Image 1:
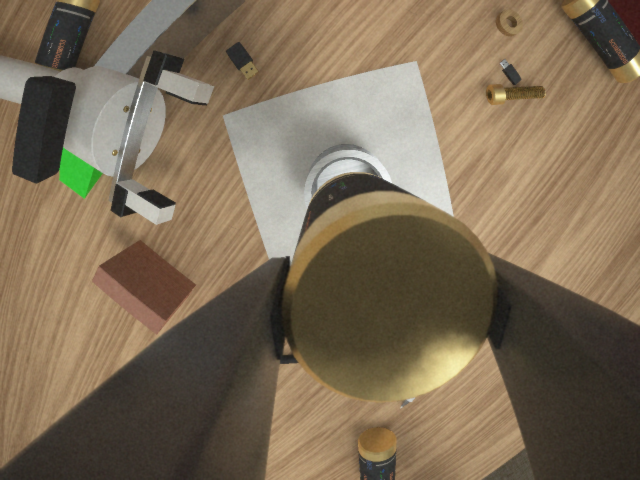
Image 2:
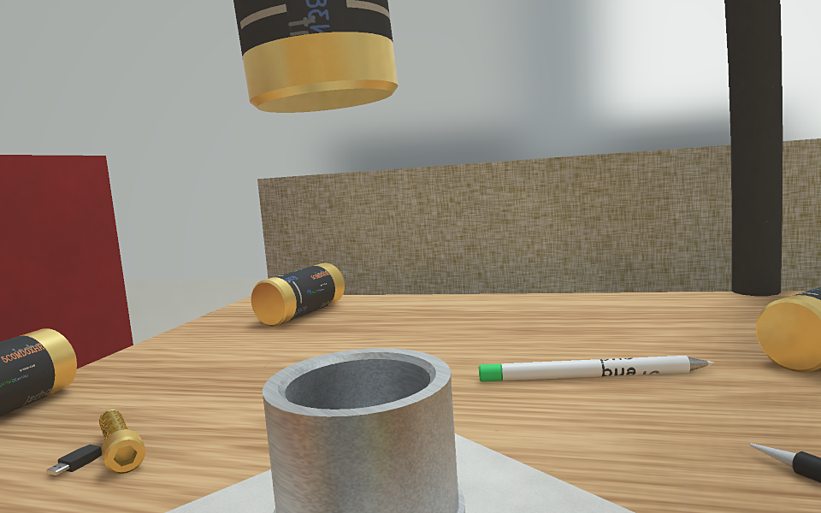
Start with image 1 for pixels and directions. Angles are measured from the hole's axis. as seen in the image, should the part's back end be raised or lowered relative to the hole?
it should be lowered.
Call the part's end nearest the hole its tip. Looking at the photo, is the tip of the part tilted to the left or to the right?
To the left.
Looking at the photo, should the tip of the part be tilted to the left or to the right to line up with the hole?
To the right.
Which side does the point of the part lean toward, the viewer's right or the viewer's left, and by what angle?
The viewer's left, 2°
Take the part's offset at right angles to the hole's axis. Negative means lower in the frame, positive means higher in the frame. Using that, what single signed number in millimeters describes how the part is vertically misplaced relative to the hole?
+2.6 mm
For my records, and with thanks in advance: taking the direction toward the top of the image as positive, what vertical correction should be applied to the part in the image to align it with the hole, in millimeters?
-2.6 mm
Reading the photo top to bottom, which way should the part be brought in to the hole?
Toward the bottom
